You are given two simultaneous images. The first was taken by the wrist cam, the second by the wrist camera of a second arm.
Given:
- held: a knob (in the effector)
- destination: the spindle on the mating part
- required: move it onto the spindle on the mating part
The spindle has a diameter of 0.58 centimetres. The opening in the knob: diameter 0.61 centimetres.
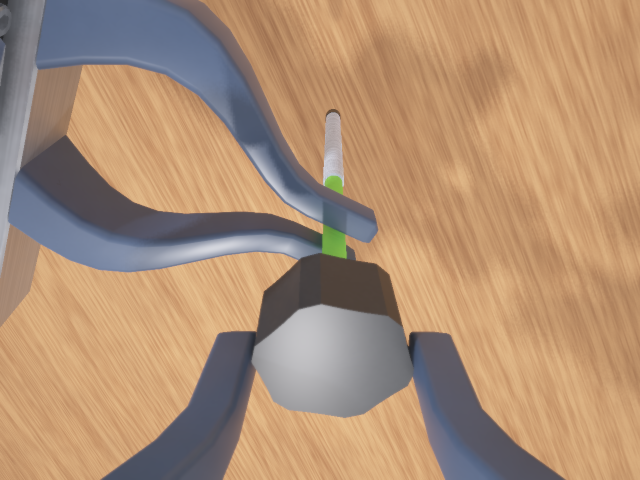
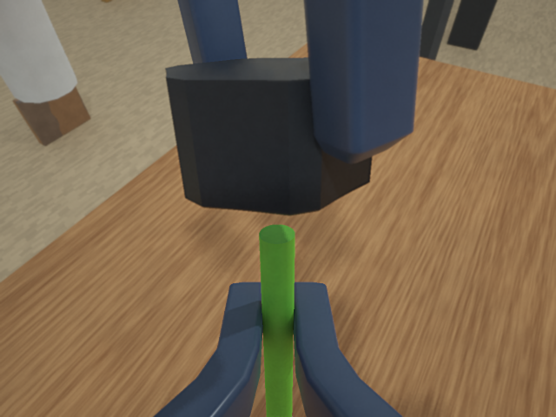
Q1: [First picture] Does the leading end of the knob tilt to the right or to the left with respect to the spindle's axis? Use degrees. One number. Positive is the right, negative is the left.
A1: -2.1
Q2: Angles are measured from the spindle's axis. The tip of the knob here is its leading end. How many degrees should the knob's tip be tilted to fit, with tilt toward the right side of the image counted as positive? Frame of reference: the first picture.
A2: 2.1°
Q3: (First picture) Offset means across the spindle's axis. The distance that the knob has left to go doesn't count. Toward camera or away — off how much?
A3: 0.9 mm toward the camera.
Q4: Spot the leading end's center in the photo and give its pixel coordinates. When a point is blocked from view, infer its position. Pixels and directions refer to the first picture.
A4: (331, 309)
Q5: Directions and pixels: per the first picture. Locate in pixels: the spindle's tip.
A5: (334, 279)
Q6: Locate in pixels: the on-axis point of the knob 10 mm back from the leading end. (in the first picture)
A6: (333, 348)
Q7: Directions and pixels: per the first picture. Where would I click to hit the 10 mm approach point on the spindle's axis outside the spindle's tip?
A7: (334, 309)
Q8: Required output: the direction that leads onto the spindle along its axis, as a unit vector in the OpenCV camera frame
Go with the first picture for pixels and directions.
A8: [0.02, -0.52, 0.85]
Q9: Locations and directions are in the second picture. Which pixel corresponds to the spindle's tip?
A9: (277, 233)
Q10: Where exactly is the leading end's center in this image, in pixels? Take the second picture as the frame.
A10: (273, 172)
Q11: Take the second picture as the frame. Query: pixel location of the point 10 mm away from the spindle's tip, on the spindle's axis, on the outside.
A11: (276, 175)
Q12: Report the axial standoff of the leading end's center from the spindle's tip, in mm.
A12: 10.9 mm
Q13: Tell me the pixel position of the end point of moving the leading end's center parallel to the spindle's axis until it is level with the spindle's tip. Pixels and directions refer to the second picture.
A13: (274, 237)
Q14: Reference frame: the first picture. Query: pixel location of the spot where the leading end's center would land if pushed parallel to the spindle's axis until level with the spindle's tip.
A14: (331, 275)
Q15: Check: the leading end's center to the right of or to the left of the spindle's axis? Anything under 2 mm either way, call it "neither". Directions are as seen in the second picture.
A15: neither
